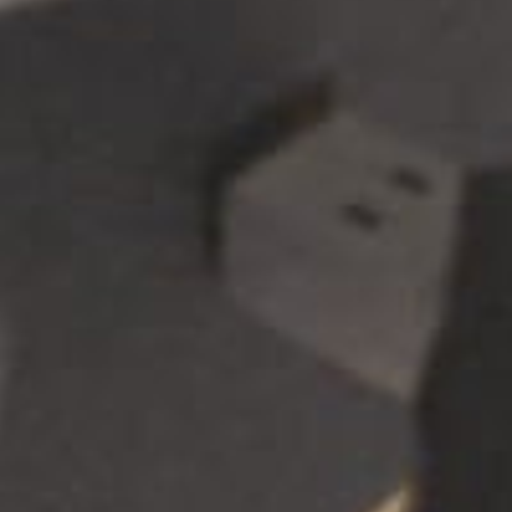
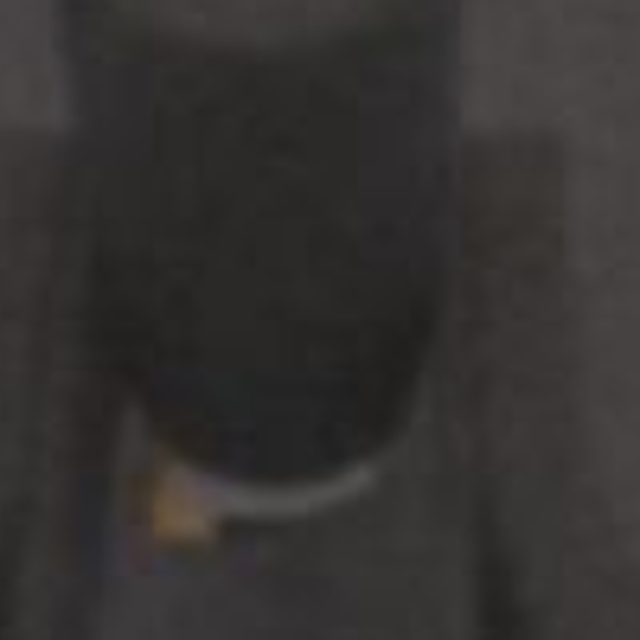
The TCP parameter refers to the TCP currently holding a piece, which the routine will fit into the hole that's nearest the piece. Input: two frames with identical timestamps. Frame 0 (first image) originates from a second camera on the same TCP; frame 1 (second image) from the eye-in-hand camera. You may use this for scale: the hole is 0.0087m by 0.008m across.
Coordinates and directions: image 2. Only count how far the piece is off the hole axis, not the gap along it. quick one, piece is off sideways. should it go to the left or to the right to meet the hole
to the left
